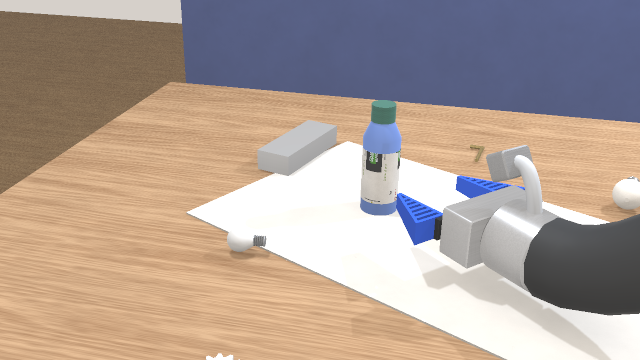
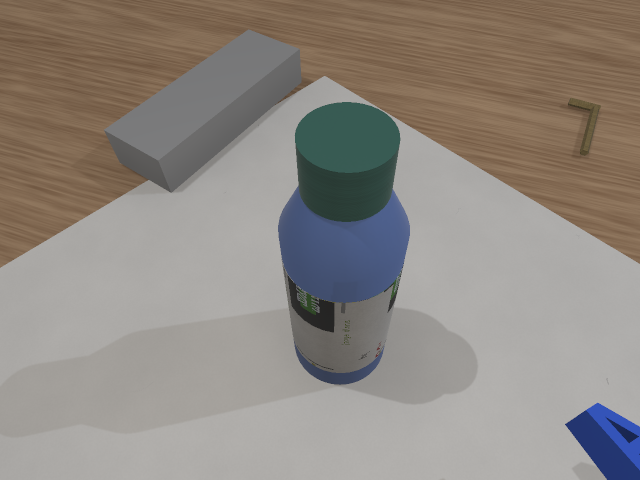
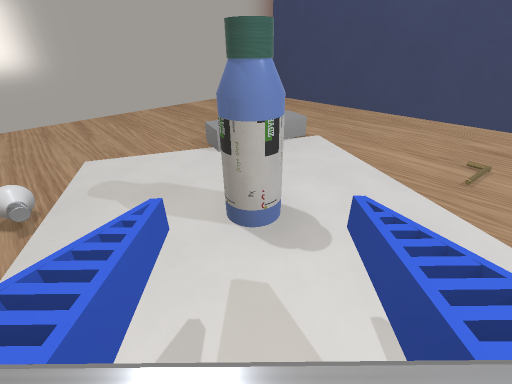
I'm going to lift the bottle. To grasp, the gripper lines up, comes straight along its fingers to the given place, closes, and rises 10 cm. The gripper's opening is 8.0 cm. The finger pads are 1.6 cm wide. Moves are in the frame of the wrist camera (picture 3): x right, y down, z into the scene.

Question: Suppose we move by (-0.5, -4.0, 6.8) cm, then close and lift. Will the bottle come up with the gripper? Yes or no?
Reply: Yes
